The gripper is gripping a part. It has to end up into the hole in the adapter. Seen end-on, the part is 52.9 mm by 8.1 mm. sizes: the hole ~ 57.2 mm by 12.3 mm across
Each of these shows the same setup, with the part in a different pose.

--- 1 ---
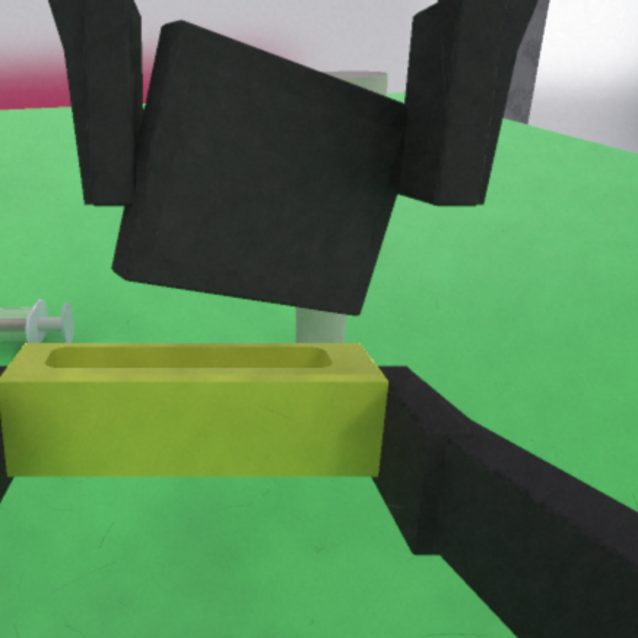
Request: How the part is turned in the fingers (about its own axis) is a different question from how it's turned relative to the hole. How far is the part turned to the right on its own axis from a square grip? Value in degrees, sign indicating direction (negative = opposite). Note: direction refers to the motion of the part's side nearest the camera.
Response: 26
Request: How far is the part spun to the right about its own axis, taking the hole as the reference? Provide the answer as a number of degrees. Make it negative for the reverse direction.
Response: 25
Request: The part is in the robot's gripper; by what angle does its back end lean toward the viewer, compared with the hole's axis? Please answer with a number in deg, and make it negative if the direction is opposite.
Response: -5
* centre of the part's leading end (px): (244, 295)
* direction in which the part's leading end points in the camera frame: [-0.23, 0.94, 0.25]

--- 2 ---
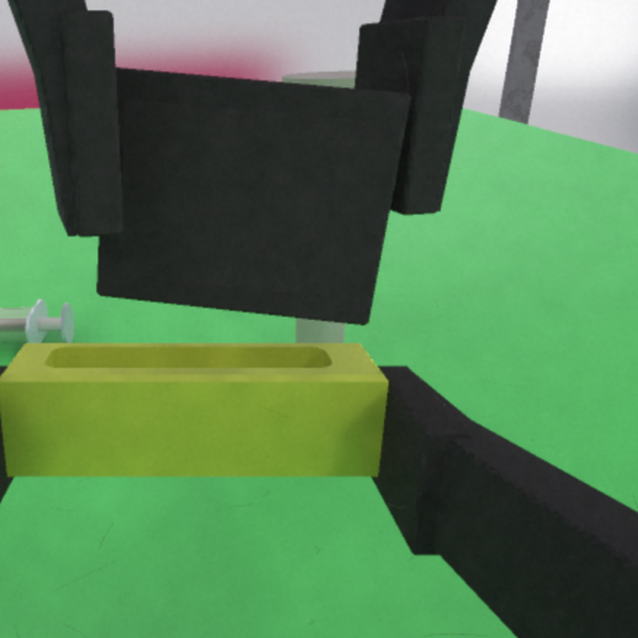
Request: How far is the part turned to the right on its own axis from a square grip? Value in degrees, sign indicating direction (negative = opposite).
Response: -21
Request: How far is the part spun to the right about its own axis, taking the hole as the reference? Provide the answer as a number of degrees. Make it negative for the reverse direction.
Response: -6
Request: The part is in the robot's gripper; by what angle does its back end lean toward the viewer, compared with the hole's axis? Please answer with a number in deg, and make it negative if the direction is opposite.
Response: 0
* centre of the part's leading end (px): (231, 306)
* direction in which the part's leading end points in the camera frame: [-0.09, 0.94, 0.33]

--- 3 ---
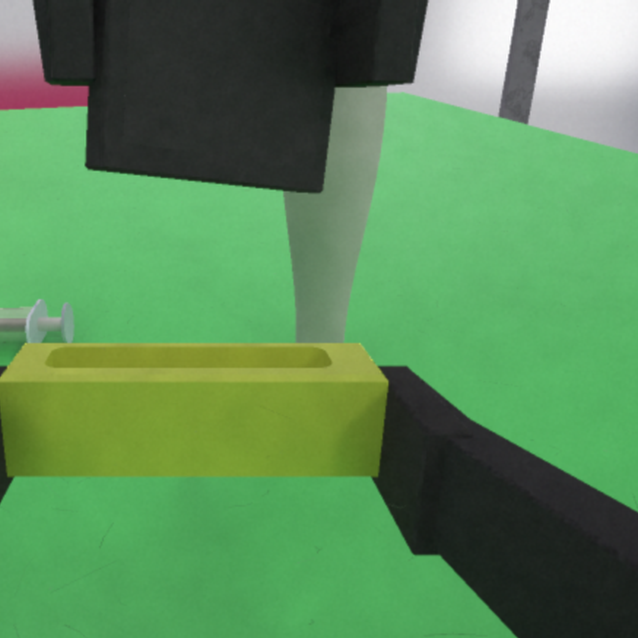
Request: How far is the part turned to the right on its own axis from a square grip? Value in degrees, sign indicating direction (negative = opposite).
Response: 23
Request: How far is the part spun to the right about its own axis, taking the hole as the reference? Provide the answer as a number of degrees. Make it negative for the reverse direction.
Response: 31
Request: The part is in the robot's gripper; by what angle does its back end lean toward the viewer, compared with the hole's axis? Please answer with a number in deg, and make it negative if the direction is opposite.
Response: -7
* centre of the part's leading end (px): (213, 182)
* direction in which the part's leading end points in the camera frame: [-0.08, 0.97, 0.21]

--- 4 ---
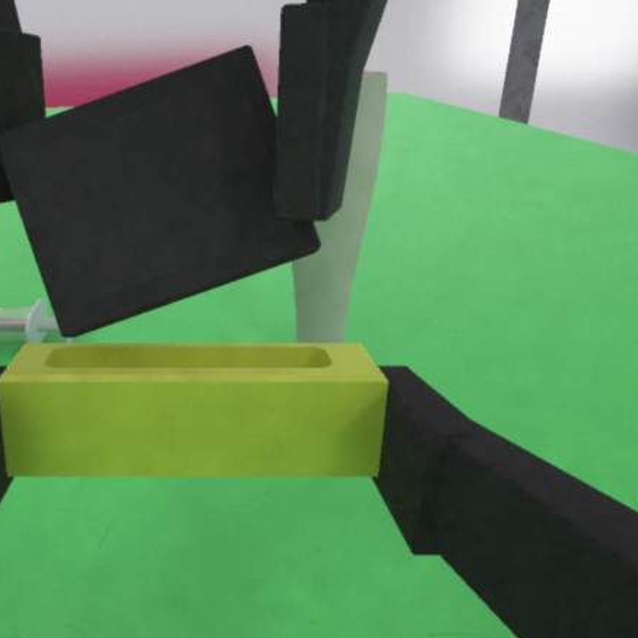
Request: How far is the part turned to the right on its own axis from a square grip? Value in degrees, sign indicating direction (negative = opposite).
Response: 18
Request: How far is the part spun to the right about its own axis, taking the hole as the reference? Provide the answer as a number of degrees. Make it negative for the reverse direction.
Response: 1
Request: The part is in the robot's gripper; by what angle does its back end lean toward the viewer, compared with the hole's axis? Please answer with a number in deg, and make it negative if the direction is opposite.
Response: -21
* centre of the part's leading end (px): (192, 294)
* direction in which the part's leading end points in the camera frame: [0.33, 0.94, -0.02]

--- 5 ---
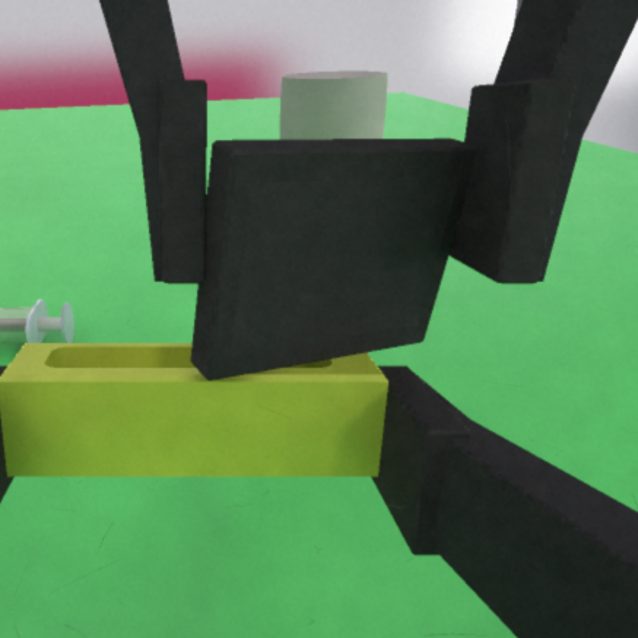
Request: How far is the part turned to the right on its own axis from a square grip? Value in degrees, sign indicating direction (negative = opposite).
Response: 26
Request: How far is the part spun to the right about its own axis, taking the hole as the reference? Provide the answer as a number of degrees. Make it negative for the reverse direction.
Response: 26
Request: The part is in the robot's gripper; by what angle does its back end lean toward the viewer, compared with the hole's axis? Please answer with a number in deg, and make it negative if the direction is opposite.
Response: 9
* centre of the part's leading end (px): (313, 352)
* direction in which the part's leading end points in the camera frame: [-0.09, 0.87, 0.48]

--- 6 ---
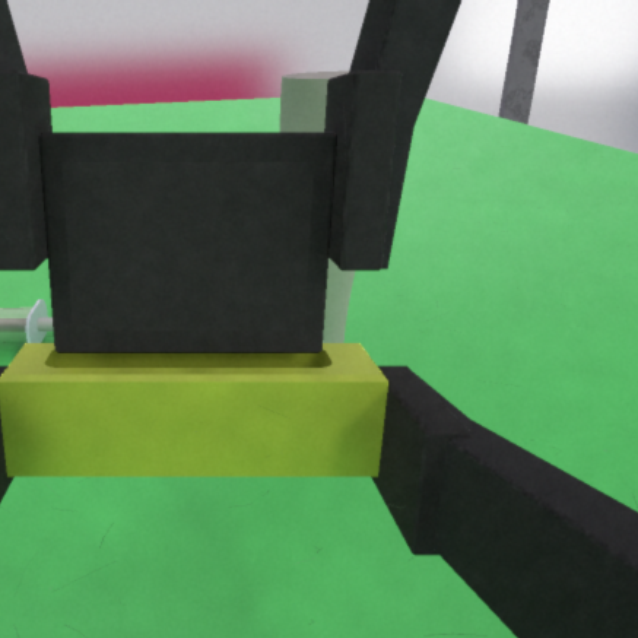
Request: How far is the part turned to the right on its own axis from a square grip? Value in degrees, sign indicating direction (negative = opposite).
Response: 0
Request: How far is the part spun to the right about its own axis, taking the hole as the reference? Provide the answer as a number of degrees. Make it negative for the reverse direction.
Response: 0
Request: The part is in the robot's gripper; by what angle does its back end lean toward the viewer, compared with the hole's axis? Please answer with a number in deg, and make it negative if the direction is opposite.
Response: 0
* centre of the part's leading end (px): (188, 347)
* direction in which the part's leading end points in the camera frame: [0.00, 0.94, 0.34]

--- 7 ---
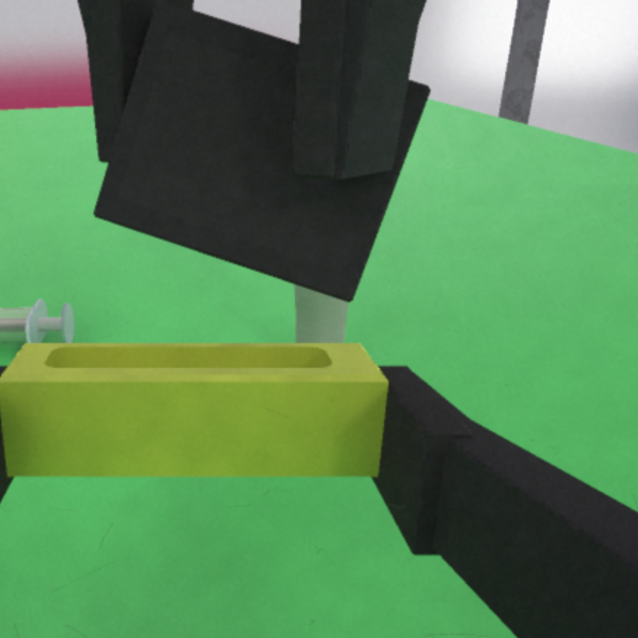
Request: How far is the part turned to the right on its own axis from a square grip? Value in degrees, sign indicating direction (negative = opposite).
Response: 33
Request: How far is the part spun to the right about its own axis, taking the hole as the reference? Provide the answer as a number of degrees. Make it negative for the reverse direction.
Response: -7
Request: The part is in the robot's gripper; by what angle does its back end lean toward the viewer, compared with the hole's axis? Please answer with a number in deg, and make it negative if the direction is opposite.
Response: -11
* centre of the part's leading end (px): (221, 259)
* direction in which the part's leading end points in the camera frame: [-0.31, 0.94, 0.16]

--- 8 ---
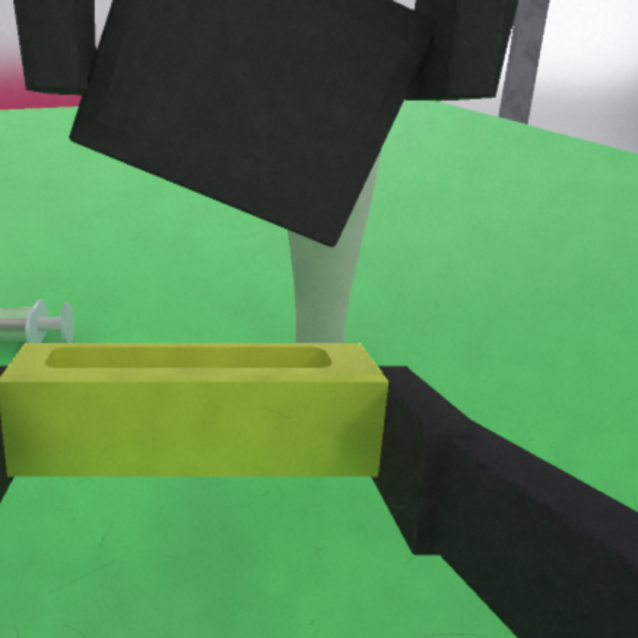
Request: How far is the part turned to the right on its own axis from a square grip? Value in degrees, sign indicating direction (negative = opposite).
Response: 0
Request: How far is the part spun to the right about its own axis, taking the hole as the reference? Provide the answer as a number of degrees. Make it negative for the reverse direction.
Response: 0
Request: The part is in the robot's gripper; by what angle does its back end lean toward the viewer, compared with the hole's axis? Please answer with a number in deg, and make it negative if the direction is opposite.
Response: -1
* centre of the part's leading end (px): (204, 194)
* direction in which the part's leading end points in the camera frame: [-0.37, 0.88, 0.30]
